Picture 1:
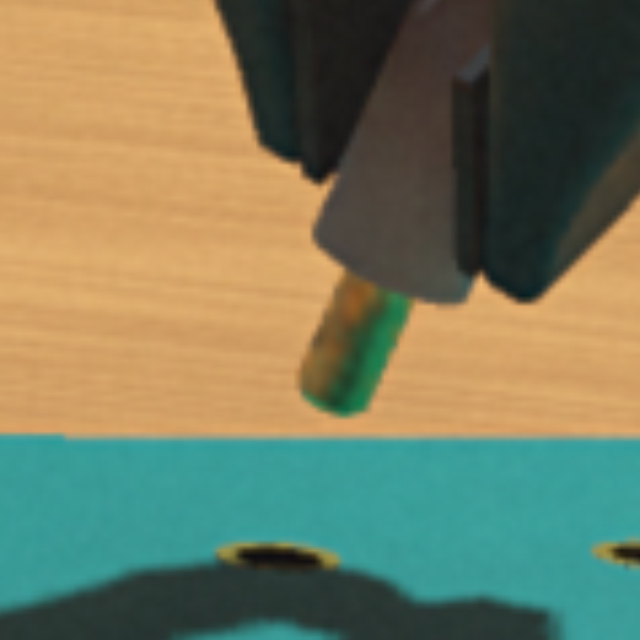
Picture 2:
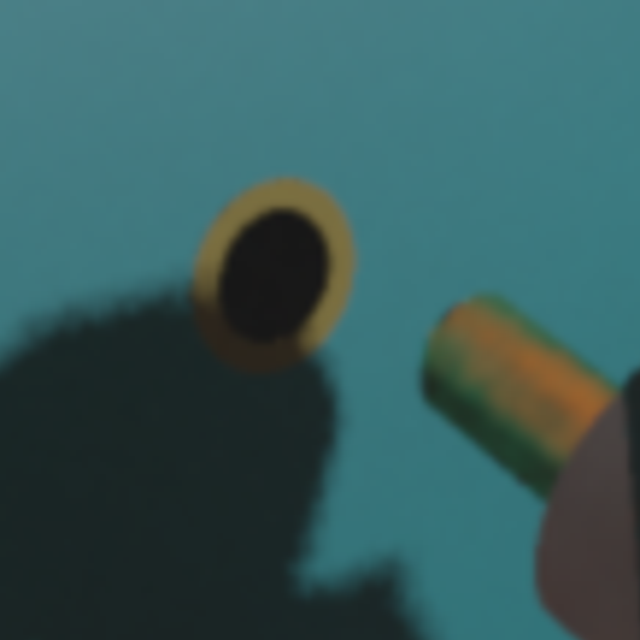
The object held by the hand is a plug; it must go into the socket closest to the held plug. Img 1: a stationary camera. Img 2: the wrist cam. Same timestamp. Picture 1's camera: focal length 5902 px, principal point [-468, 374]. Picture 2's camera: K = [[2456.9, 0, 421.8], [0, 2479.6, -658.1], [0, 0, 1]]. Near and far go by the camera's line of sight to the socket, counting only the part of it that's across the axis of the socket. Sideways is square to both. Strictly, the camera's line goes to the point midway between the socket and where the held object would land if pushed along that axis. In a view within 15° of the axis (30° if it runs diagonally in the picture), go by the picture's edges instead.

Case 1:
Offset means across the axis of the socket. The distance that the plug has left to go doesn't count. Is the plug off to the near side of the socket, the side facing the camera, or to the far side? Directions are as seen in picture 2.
far

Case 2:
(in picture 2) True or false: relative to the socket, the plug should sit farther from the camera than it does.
False

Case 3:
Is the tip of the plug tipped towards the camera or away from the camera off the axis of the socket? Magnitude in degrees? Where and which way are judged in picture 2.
towards, 19°

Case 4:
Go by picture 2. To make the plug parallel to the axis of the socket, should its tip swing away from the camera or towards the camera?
away

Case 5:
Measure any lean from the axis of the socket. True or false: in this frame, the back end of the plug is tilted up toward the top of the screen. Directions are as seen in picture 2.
False

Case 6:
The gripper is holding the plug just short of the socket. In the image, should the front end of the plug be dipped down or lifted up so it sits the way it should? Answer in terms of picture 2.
down

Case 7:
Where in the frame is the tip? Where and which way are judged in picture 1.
[326, 403]

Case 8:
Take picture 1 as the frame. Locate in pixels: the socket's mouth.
[278, 556]

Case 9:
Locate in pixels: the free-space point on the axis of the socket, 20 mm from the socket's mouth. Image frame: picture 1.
[297, 273]

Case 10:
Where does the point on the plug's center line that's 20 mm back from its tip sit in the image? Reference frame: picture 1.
[441, 148]

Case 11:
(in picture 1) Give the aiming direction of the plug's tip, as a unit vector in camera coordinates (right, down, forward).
[-0.35, 0.87, 0.35]

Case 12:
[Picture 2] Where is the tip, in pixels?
[453, 341]

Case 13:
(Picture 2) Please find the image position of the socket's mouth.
[274, 275]

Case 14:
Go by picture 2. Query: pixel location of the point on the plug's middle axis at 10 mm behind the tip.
[619, 474]

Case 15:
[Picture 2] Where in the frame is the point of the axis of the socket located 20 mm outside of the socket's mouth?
[521, 408]

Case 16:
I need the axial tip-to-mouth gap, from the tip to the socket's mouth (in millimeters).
10.8 mm

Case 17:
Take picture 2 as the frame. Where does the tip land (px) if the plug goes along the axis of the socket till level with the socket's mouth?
[327, 275]

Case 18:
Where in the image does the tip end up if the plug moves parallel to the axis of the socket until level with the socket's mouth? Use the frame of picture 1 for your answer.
[316, 555]
